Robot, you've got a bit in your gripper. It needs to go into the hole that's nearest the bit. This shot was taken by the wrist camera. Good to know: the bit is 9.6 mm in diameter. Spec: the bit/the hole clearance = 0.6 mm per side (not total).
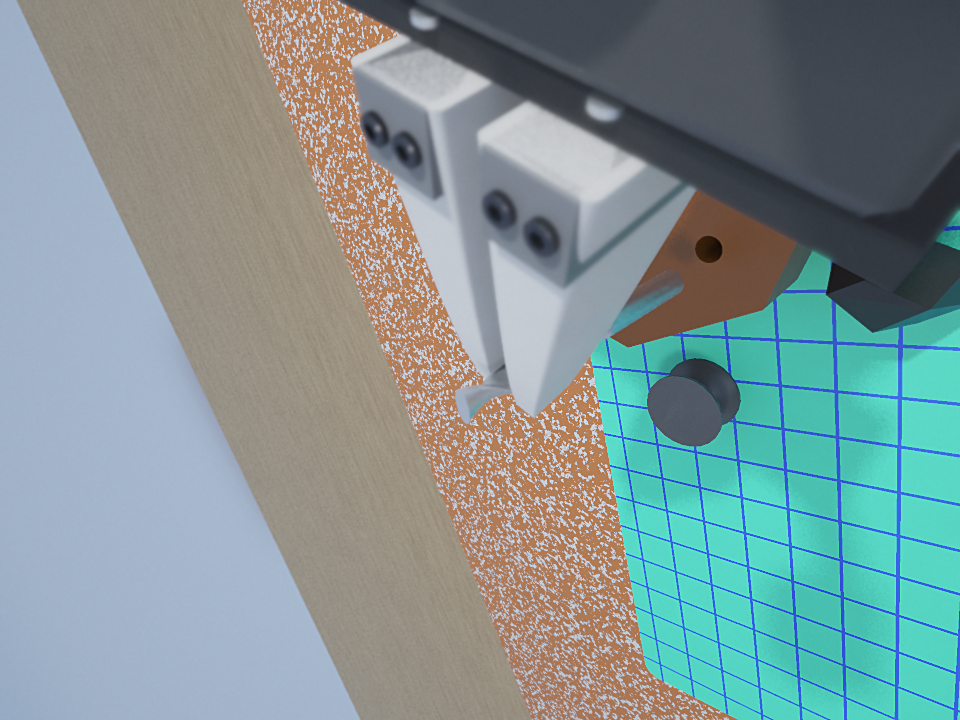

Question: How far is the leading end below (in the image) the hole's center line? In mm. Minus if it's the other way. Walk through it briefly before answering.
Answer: Leading end at (672, 281), hole at (708, 249)
Gap along the axis ≈ 24.0 mm
Pushed straight in, it lands at (701, 263)
Its miss has a component of 15.1 px down in the image
Scale that way ≈ 2.49 px/mm
Offset = 15.1 / 2.49 = 6.1 mm
So: 6.1

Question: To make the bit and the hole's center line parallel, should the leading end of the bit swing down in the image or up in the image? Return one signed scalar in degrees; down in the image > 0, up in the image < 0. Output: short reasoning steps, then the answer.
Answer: Leading end at (672, 281)
50 mm back along its center line: (595, 327)
If it were straight, that would be at (597, 329)
The difference has a component of 1.7 px up in the image
At about 2.84 px/mm, that's 1.7 / 2.84 = 0.6 mm
Its rear end leans asin(0.6 / 50) = 1° that way, so its leading end points down in the image
So: -1

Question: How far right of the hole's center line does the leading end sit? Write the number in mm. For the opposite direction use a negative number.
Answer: -1.5
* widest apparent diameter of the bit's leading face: 21 px
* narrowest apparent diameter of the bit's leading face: 19 px
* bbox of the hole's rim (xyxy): [695, 235, 722, 263]
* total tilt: 1°
